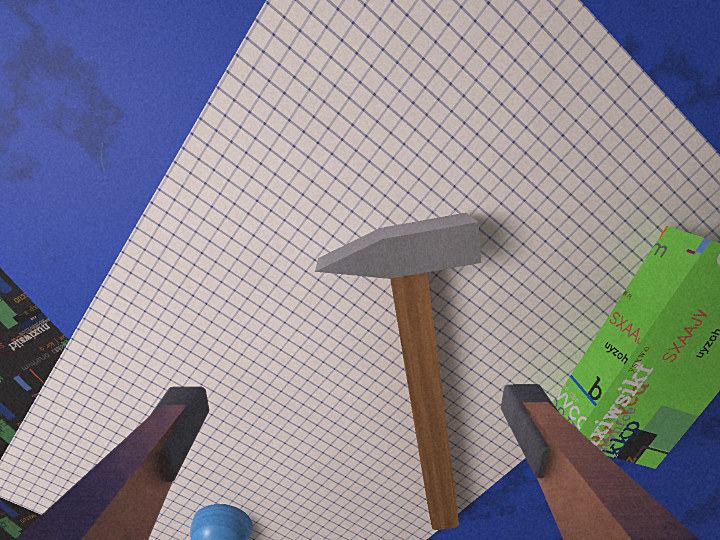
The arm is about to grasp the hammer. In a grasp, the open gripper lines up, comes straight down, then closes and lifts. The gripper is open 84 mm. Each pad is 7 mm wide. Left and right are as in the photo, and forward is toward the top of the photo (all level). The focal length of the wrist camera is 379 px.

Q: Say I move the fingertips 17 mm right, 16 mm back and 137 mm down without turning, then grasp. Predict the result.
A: It's held firmly, and lifts cleanly.

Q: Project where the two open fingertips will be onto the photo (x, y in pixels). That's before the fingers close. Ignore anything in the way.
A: [316, 274] and [447, 274]

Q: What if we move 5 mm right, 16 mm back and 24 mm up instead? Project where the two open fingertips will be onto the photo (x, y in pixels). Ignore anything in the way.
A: [203, 523] and [549, 519]

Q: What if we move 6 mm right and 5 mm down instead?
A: [235, 388] and [517, 386]

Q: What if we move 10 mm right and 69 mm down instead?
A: [285, 297] and [469, 296]

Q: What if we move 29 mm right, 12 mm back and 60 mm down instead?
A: [325, 328] and [512, 327]

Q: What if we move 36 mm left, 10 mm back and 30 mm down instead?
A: [144, 366] and [372, 364]

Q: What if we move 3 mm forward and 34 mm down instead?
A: [241, 330] and [468, 328]

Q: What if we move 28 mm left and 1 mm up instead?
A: [107, 403] and [405, 401]

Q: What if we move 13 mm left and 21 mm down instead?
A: [192, 357] and [441, 355]
